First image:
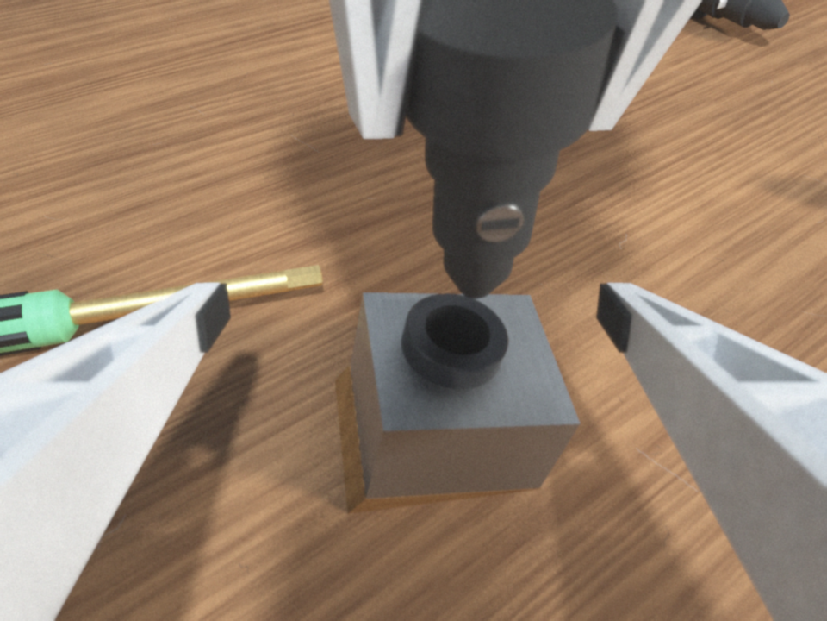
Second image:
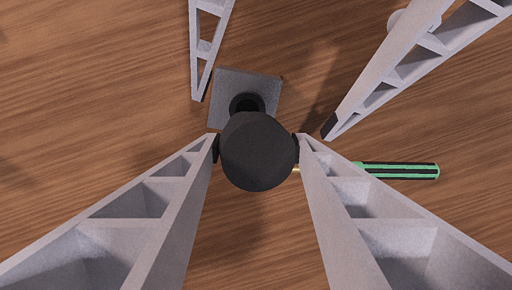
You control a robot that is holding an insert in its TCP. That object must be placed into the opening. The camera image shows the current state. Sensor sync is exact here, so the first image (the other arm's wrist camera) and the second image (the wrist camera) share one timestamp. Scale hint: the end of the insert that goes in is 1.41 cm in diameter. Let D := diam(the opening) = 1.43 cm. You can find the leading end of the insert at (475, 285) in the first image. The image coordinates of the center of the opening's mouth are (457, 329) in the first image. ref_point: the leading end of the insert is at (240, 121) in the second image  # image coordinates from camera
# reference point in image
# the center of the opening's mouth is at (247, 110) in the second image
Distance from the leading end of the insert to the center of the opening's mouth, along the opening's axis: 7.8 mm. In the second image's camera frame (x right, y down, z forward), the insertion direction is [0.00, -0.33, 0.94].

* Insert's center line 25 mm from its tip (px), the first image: (486, 192)
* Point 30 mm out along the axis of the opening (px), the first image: (495, 218)
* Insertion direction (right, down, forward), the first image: [-0.18, 0.69, 0.70]
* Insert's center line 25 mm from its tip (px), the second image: (246, 133)
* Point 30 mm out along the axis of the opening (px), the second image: (245, 123)
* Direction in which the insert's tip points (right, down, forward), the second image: [-0.18, -0.32, 0.93]
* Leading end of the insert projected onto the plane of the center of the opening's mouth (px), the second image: (240, 118)
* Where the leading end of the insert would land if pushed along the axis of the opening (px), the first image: (466, 311)
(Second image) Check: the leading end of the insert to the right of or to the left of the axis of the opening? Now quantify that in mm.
4.0 mm left
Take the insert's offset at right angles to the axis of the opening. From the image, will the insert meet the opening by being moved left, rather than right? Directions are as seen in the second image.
No
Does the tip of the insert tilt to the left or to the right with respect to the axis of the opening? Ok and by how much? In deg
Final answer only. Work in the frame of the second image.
10 degrees left
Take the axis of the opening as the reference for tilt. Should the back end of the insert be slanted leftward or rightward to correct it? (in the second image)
It should be slanted leftward.
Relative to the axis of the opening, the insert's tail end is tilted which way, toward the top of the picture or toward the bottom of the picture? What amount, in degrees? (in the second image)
1 degree up
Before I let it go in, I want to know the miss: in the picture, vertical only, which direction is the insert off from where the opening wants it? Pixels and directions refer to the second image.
Down
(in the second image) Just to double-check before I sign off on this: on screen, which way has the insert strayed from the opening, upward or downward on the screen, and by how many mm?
Downward, 4.7 mm
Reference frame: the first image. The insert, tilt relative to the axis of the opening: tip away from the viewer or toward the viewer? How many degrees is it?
7 degrees away
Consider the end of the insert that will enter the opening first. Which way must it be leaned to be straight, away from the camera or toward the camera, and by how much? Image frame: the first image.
Toward the camera, 7°
